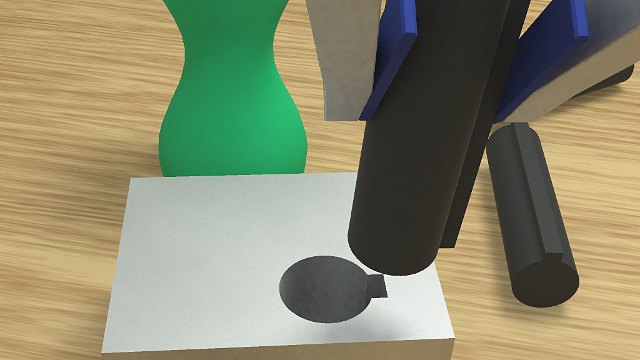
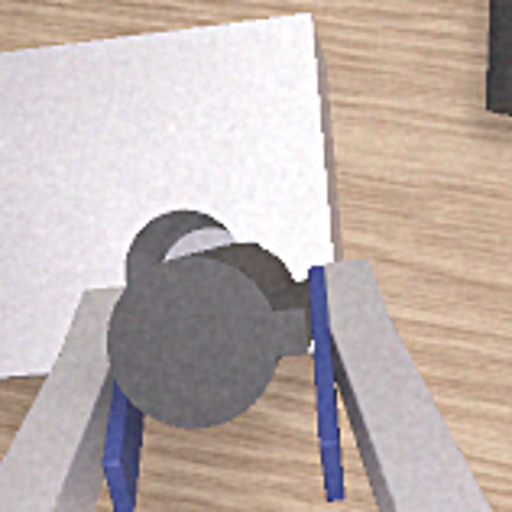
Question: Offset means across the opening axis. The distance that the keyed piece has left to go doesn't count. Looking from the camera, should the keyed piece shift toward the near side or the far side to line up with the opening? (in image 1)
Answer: Far side
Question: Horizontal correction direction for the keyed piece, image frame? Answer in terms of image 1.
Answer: left
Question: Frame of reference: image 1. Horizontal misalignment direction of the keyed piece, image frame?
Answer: right
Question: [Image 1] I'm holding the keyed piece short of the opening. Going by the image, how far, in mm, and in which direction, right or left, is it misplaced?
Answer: 16.0 mm, right
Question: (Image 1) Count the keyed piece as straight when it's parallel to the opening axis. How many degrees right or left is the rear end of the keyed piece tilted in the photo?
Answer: 4° right.
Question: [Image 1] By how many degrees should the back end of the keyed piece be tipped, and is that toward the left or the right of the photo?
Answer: 4°, toward the left.
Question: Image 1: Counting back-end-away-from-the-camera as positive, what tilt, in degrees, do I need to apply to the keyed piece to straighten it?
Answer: 6 degrees
